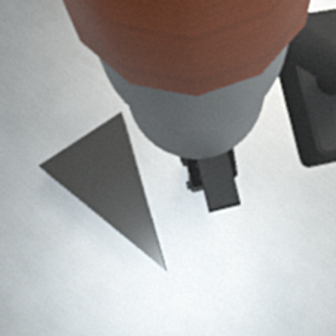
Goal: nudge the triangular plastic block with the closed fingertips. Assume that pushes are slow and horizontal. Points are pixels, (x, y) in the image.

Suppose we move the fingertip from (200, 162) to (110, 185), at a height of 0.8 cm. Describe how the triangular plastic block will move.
It slides along with almost no turn.
